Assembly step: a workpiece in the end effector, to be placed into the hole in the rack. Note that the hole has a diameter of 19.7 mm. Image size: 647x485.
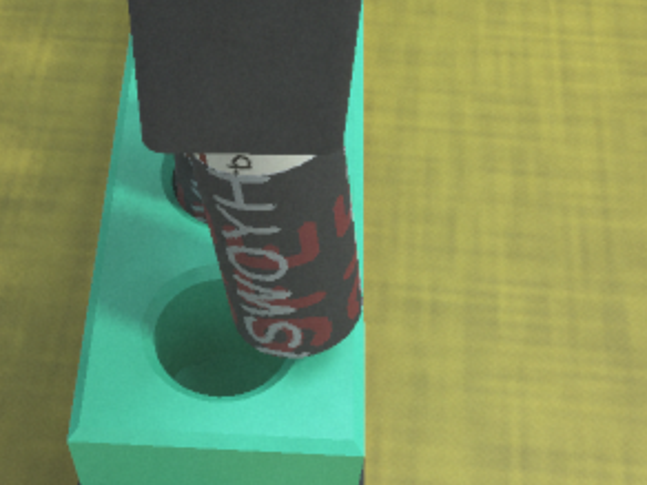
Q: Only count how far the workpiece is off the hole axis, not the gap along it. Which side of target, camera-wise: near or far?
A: Far.
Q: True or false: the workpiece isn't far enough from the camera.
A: False
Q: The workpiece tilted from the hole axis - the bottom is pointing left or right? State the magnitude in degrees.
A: Right, 8.9°
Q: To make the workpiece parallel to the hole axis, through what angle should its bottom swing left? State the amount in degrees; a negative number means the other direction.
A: 8.9
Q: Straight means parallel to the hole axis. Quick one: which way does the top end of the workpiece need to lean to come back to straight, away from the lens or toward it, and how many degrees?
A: Toward the lens, 6.2°
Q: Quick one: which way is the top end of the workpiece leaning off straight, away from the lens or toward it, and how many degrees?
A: Away from the lens, 6.2°
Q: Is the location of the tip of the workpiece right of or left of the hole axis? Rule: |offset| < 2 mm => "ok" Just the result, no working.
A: Right
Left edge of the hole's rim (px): (153, 329)
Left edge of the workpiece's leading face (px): (232, 311)
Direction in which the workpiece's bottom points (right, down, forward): [0.16, 0.62, 0.76]
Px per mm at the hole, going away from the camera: 6.0
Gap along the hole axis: 5 mm
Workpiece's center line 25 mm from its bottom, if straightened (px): (305, 195)
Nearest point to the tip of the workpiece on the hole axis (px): (221, 311)
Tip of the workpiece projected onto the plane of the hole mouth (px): (296, 325)
